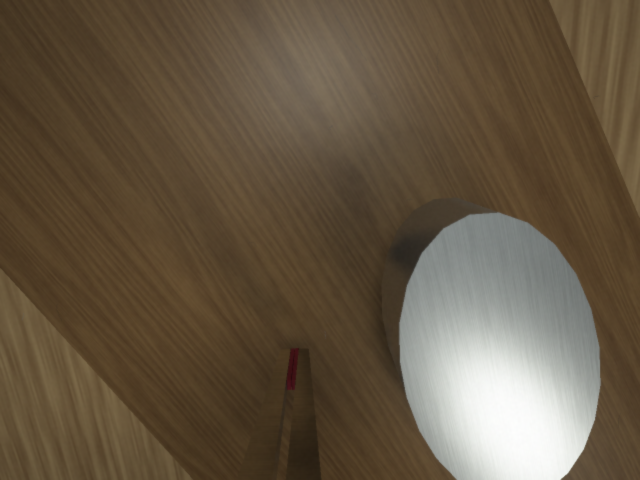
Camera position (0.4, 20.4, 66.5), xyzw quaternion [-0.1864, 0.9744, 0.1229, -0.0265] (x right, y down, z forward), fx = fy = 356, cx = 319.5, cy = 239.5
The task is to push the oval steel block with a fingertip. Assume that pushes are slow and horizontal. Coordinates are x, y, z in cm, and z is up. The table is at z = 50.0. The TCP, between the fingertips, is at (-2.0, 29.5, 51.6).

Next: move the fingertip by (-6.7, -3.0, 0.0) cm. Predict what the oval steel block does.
It slides along with almost no turn.

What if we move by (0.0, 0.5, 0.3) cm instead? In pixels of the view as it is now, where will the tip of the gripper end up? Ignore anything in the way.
(291, 364)

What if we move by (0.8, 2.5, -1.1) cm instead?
(264, 375)
